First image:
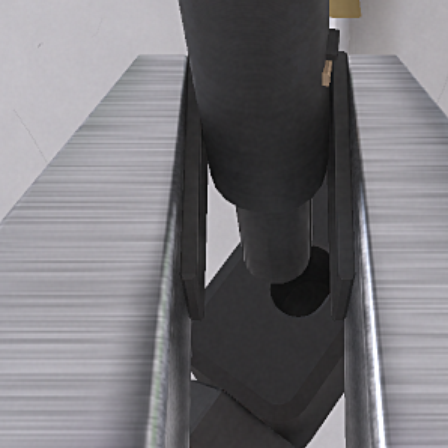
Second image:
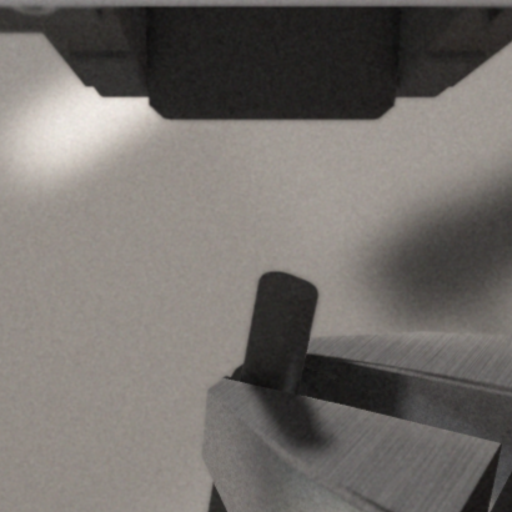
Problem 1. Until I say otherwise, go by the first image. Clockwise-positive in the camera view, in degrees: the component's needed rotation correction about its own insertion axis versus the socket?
29°
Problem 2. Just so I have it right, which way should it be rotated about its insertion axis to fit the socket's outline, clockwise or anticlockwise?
Clockwise
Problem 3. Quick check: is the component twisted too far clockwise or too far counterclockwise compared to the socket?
counterclockwise
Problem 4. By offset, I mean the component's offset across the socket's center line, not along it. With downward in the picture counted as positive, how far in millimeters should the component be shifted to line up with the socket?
-3 mm
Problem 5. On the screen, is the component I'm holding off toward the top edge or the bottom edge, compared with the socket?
bottom
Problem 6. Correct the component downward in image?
No
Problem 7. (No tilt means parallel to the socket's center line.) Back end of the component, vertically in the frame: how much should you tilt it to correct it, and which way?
10°, down
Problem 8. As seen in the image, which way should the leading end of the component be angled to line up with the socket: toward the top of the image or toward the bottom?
top
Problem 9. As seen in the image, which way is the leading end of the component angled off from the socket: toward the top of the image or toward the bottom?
bottom
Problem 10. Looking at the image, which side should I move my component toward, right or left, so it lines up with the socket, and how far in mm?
Right, 2 mm
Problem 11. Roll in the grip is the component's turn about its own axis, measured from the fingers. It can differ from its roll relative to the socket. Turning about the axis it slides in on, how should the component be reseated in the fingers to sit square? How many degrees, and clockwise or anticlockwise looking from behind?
8 degrees anticlockwise
